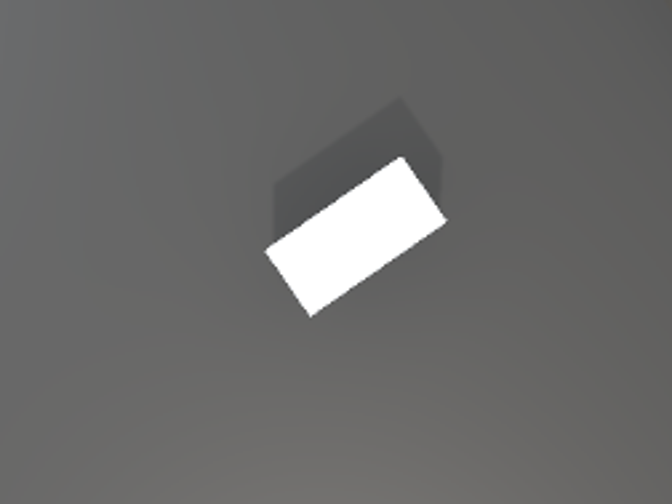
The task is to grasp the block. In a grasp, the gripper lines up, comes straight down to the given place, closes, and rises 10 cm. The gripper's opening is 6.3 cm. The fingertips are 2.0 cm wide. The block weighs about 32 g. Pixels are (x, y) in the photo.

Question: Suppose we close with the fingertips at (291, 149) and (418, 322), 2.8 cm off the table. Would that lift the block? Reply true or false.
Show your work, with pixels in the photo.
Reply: Way in: clear.
The fingers overlap it by 0.3 cm from their tips.
Width at the pads: 2.3 cm
Once gripped, the pads press on it head-on.
Weight: about 32 g
Center of mass: (356, 235), 0.0 cm horizontally from the middle of where it's gripped
The pads can hold that.
Answer: true
